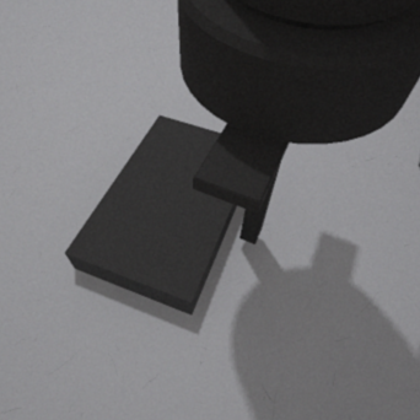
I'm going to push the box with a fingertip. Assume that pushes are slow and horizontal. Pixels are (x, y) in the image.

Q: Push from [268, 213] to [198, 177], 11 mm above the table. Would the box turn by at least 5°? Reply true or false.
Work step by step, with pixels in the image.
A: In the image, it goes mostly left.
The center of mass is at [173, 201].
The push's line passes above the center of mass.
Pushing left, above the center of mass, turns it counterclockwise.
Answer: true
